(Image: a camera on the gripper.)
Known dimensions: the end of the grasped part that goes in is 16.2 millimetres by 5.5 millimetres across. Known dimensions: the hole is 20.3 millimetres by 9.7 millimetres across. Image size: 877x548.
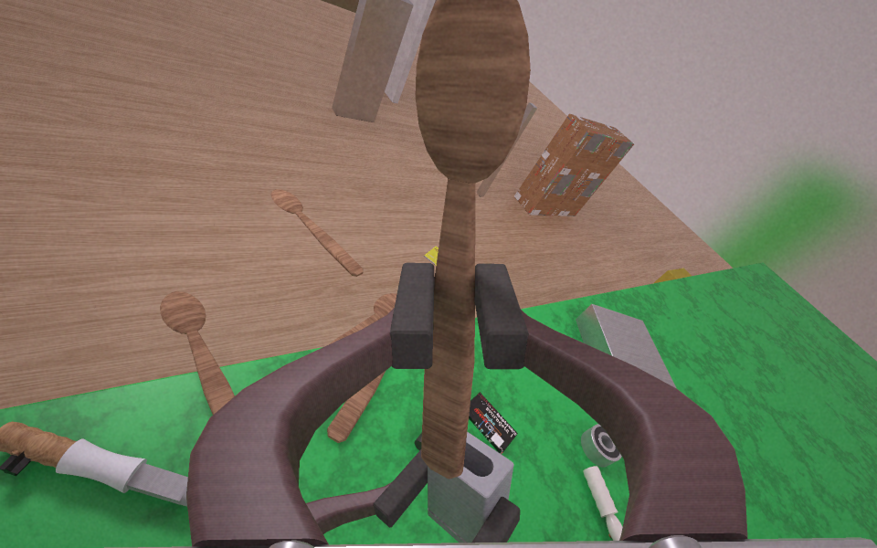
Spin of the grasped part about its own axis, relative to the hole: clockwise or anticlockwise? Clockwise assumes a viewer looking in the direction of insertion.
Anticlockwise

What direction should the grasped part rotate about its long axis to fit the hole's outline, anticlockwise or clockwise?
Clockwise

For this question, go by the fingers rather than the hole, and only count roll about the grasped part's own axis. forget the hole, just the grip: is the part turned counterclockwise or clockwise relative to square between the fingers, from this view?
clockwise

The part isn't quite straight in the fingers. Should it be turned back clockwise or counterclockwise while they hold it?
It should be turned back counterclockwise, 31.4 degrees.

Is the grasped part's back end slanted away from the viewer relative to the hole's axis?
Yes

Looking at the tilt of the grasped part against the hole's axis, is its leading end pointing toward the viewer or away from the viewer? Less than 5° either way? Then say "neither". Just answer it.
neither

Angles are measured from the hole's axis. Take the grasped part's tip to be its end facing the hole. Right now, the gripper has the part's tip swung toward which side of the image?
Left

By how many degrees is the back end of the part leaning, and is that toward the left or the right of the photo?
1.7°, toward the right.

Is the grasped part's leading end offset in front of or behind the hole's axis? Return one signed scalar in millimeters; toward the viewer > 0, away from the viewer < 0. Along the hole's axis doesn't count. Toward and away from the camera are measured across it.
14.1

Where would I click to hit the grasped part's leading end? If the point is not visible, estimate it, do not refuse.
(441, 470)

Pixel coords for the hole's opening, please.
(470, 457)

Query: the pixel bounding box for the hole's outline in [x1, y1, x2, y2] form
[447, 440, 493, 476]

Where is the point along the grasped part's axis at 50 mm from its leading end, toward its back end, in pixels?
(449, 355)

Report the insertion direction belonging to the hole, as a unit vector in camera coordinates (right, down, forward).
[-0.03, 0.88, 0.47]

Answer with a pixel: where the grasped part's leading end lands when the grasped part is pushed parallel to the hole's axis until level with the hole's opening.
(440, 489)

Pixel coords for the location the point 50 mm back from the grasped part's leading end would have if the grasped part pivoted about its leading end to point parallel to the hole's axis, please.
(444, 358)
